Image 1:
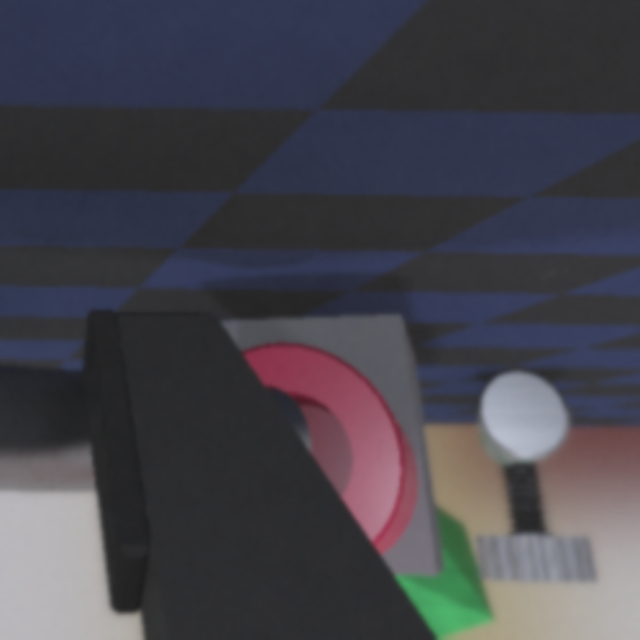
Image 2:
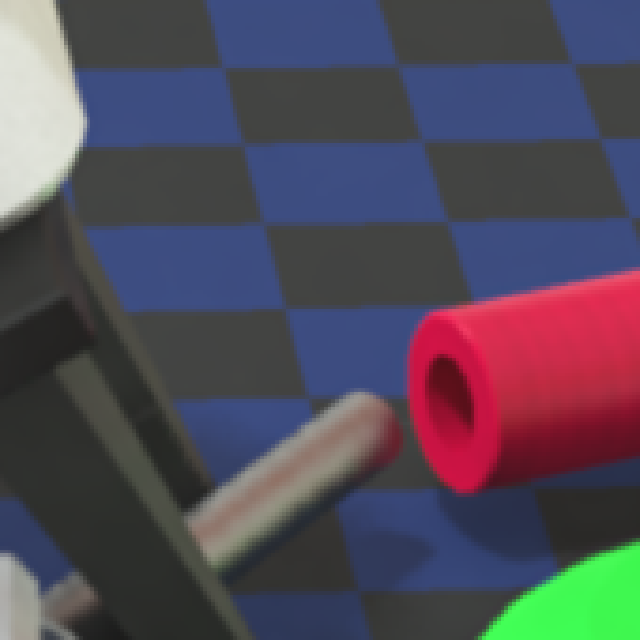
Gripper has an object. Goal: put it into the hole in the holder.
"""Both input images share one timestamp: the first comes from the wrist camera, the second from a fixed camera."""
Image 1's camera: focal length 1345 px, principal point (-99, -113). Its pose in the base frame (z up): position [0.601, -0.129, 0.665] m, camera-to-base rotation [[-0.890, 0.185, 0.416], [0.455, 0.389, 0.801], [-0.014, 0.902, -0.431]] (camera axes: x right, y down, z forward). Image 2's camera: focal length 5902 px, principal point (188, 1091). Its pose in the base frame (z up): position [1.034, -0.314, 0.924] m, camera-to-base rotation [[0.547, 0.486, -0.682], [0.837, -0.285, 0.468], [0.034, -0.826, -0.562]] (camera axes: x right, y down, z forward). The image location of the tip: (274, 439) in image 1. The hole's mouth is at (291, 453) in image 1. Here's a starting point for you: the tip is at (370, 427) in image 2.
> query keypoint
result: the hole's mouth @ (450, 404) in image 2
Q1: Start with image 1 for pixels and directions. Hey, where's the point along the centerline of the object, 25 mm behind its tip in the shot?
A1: (36, 428)
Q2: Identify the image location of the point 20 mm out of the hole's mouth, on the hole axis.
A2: (259, 439)
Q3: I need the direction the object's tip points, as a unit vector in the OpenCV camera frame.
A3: [0.80, 0.25, 0.55]
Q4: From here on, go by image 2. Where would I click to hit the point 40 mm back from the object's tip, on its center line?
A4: (153, 590)
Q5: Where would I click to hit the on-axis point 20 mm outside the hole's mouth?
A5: (267, 442)
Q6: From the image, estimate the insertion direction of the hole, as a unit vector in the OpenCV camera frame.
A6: [0.89, -0.23, 0.39]
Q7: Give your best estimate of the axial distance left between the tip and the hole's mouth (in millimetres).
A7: 8.8 mm
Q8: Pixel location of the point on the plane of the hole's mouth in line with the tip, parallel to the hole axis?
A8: (450, 410)
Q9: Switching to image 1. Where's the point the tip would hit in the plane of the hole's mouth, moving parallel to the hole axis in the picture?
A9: (287, 445)
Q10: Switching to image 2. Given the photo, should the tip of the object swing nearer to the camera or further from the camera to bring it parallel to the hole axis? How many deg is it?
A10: Nearer, 28°
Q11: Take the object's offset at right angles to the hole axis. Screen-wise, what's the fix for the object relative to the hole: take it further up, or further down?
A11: Take it further up on the screen.
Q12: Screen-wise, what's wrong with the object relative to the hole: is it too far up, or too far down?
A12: It's too far down on the screen.
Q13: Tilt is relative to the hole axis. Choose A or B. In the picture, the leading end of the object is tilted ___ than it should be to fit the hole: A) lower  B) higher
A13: B
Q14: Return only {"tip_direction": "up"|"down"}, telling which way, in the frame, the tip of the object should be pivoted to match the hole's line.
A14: {"tip_direction": "down"}
